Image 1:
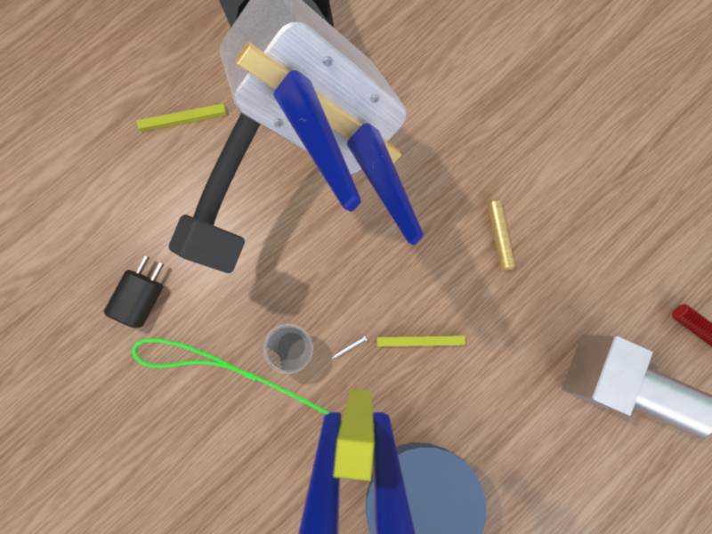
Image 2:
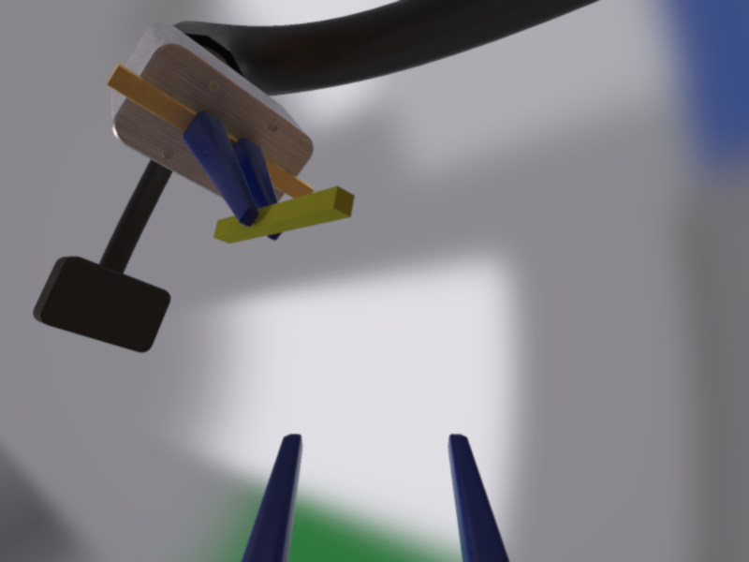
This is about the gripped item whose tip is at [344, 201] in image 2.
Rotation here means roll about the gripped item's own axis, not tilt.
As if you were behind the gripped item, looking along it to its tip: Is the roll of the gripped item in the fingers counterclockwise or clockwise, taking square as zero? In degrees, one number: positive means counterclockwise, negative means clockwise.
-5.7
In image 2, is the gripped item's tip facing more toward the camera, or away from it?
Toward
